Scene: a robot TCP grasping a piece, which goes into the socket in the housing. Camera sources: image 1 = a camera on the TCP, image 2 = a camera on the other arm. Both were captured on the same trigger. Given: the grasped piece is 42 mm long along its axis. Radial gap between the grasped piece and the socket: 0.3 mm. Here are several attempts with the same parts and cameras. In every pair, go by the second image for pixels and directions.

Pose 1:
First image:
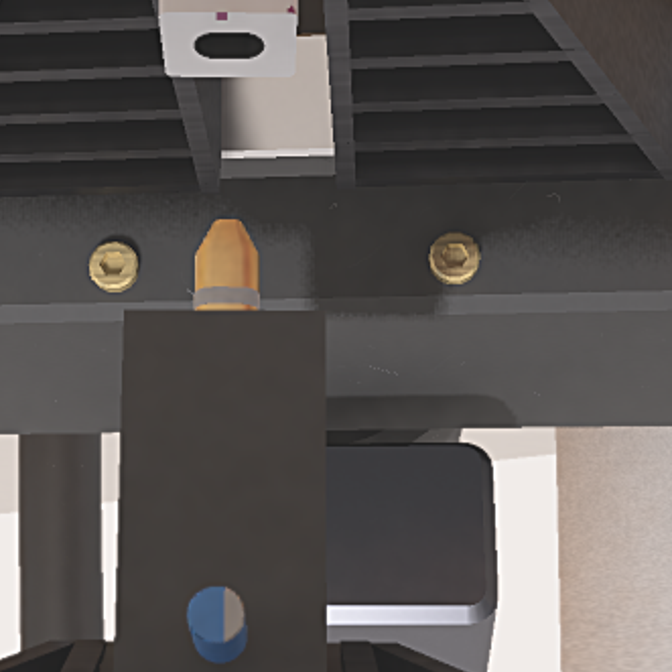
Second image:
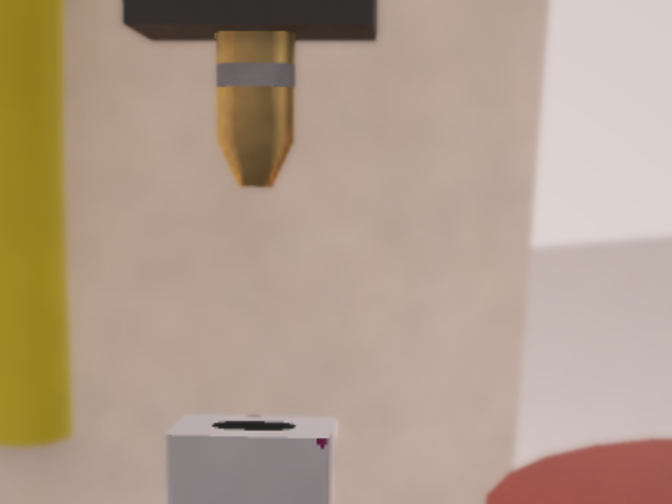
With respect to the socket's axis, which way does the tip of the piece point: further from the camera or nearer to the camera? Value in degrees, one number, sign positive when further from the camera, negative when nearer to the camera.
0

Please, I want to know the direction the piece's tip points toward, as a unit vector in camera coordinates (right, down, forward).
[-0.01, 0.96, 0.28]

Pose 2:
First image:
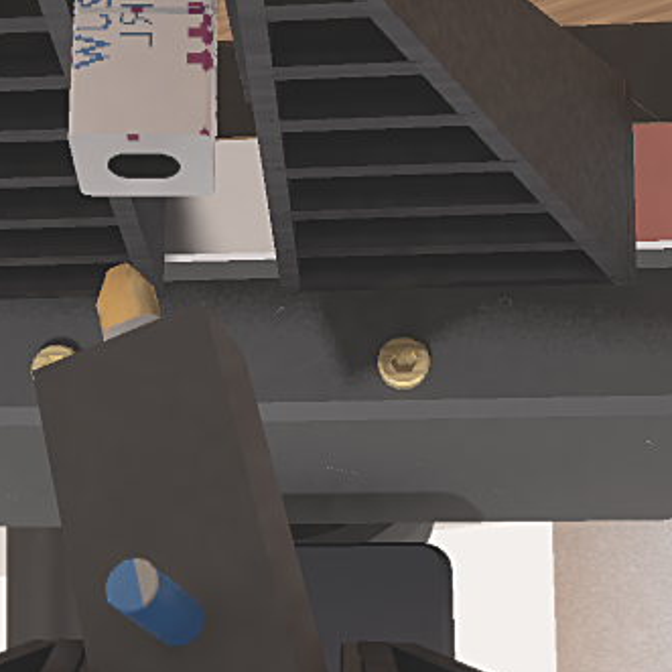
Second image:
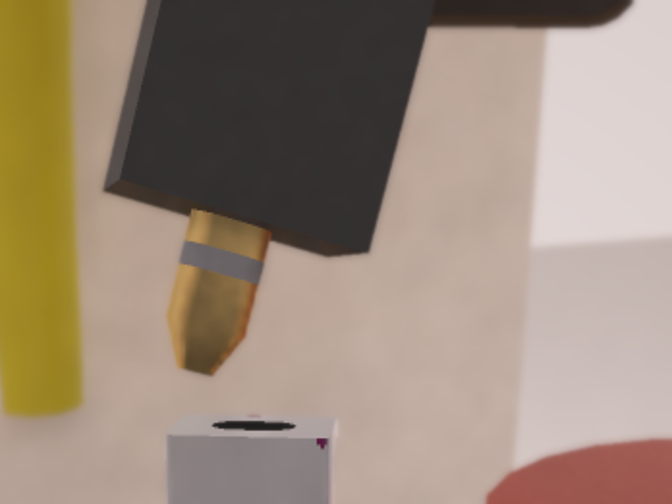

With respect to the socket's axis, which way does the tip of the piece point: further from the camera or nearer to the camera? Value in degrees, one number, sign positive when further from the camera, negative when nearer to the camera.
-7

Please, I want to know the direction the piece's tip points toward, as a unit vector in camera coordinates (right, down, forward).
[-0.25, 0.96, 0.14]

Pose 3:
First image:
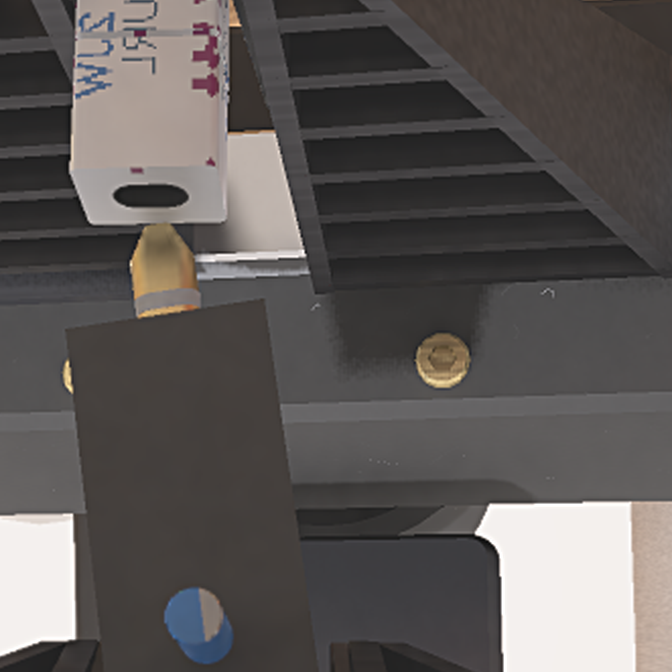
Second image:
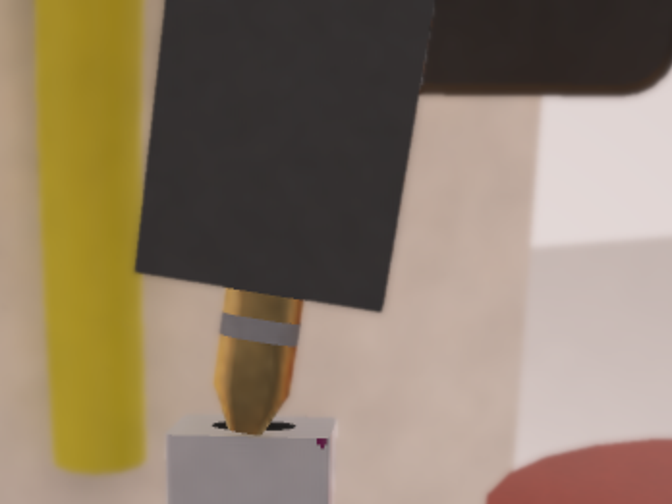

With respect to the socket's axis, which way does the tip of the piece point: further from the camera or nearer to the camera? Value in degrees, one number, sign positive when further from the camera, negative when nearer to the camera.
1

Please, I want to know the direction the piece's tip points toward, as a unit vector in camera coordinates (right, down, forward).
[-0.15, 0.94, 0.29]
